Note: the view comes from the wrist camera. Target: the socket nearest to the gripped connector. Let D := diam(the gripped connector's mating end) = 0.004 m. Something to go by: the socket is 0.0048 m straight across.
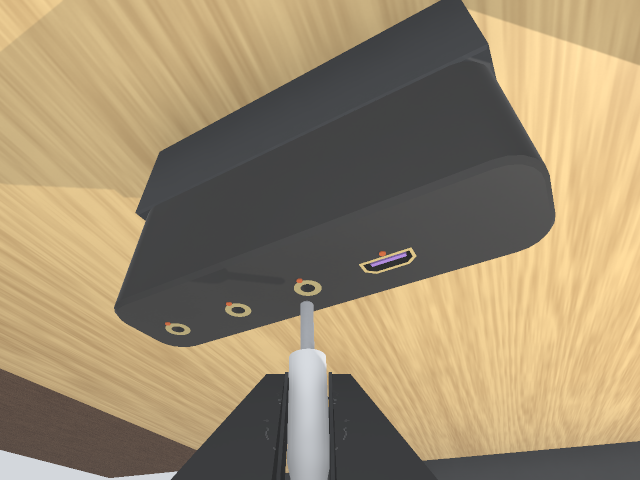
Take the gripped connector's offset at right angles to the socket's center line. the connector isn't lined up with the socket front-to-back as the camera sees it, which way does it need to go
back, away from the camera

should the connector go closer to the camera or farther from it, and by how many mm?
farther from the camera, 2.6 mm

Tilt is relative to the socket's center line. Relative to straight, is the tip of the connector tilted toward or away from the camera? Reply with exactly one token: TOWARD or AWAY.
AWAY

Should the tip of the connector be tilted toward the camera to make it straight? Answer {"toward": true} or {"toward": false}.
{"toward": true}
